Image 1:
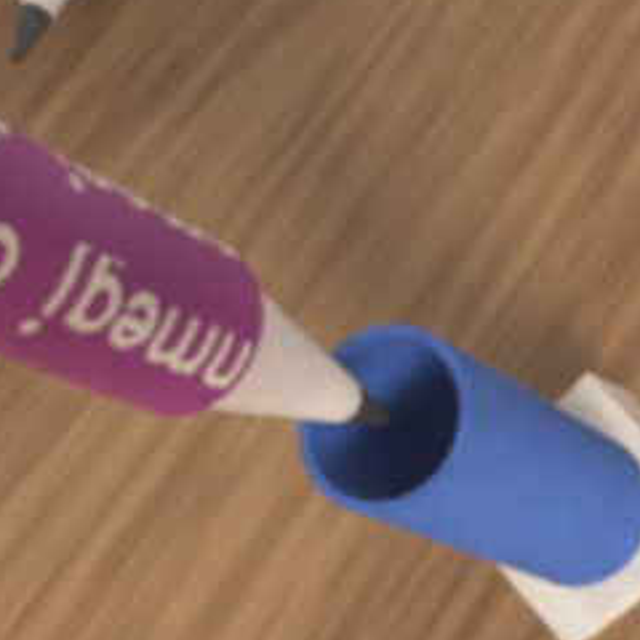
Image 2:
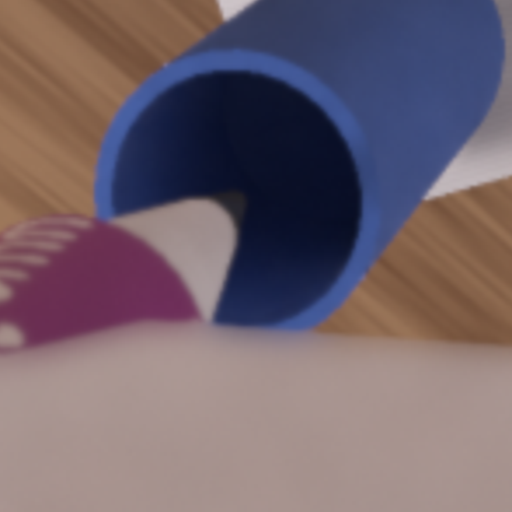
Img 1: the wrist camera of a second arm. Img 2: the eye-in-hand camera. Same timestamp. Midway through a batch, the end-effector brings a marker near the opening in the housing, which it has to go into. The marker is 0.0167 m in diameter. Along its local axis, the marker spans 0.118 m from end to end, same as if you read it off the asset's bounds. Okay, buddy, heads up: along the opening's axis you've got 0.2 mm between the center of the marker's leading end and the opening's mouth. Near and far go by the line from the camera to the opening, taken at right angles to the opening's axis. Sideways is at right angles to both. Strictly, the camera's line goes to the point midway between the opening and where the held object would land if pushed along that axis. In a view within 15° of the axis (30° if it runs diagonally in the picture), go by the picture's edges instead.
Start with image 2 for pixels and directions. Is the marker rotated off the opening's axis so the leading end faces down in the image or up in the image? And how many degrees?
0 degrees
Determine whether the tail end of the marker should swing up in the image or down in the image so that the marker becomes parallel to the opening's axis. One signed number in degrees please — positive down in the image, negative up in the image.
0
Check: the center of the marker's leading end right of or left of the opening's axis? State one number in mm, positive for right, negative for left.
0.0
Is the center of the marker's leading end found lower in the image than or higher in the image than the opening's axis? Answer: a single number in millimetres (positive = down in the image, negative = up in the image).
0.0
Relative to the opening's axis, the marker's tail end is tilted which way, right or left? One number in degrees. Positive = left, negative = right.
0
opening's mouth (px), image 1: (383, 418)
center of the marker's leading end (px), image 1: (382, 418)
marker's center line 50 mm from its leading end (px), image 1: (100, 289)
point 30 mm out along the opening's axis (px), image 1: (231, 347)
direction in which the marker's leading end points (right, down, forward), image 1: [0.34, 0.20, 0.92]
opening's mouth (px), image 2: (235, 202)
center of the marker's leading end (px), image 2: (234, 202)
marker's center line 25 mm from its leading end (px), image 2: (135, 297)
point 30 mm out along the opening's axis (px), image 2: (116, 319)
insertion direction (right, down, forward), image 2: [0.30, -0.45, 0.84]
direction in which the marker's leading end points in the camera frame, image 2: [0.31, -0.44, 0.84]
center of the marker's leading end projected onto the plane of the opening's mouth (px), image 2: (235, 202)
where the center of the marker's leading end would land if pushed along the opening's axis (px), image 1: (383, 418)
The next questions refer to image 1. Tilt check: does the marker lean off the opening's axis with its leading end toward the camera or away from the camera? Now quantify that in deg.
0 degrees
